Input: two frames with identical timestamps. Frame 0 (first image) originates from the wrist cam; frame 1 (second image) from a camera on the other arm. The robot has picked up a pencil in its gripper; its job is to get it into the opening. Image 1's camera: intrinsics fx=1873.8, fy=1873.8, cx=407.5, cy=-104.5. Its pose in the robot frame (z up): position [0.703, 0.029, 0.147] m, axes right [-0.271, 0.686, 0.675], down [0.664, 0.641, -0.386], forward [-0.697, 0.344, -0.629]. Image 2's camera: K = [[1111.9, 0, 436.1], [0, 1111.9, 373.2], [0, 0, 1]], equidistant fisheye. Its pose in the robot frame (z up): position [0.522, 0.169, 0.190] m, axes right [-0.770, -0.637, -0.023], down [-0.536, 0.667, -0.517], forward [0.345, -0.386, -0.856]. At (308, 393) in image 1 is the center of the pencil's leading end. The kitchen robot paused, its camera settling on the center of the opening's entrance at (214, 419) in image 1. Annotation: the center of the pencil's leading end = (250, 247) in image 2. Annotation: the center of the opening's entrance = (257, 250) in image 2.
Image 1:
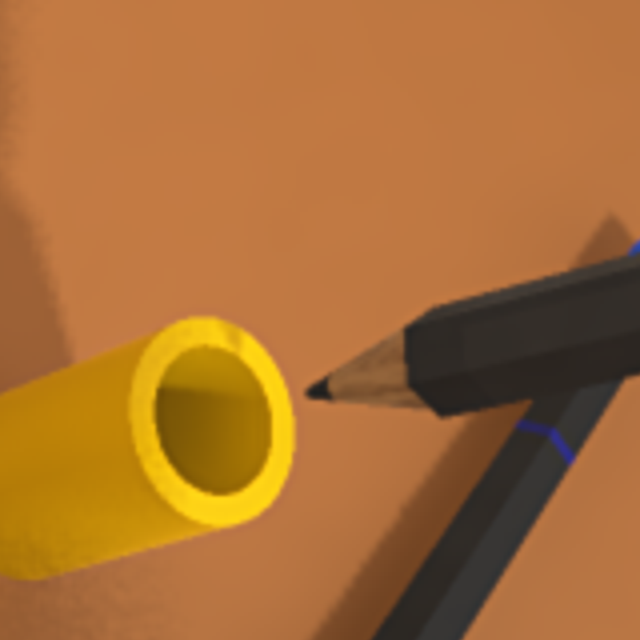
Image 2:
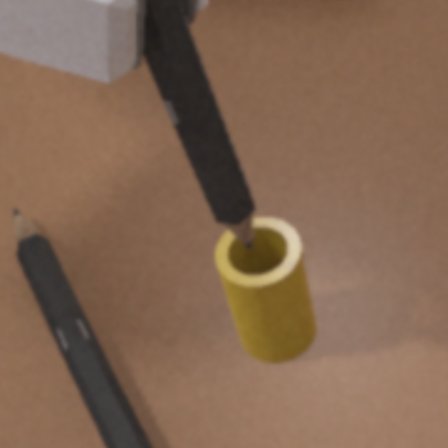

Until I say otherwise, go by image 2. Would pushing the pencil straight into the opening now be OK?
No. Tilt the pencil's back end 5° right and 5° away from the camera, pivoting on its leading end. Shift the pencil 4.1 mm away from the camera. Then slide it straight in.
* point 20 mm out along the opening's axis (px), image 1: (383, 361)
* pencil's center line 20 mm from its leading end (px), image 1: (507, 345)
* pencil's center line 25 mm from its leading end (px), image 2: (217, 166)
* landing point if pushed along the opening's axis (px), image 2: (256, 269)
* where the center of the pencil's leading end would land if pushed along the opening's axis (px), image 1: (255, 411)
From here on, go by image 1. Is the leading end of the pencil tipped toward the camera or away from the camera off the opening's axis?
toward
